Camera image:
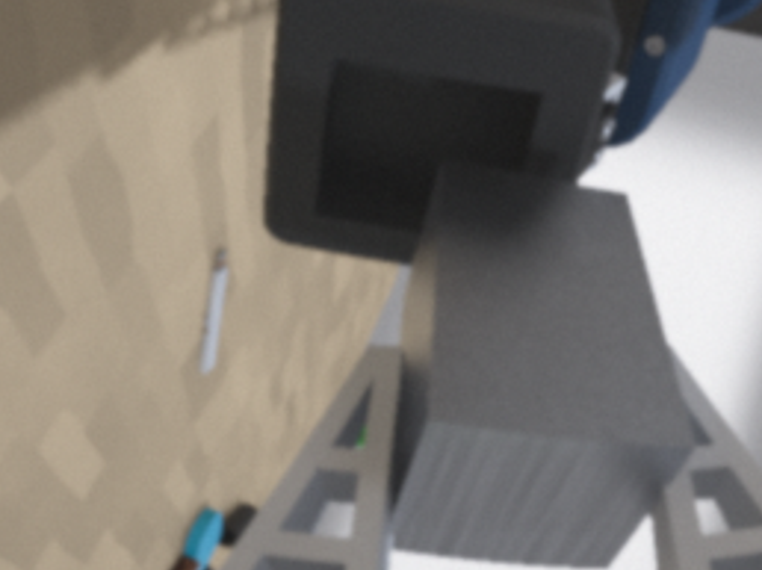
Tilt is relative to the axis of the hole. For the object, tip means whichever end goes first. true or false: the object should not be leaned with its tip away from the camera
true

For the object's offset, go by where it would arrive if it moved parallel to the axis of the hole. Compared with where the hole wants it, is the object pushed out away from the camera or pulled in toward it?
Pushed out

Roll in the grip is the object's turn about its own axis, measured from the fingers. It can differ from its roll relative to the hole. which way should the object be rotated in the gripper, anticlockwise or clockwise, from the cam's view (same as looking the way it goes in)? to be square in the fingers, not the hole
anticlockwise

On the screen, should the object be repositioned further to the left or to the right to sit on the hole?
It should be repositioned further to the left.

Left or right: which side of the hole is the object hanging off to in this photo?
right

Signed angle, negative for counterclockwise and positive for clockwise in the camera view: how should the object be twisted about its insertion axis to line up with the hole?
-4°
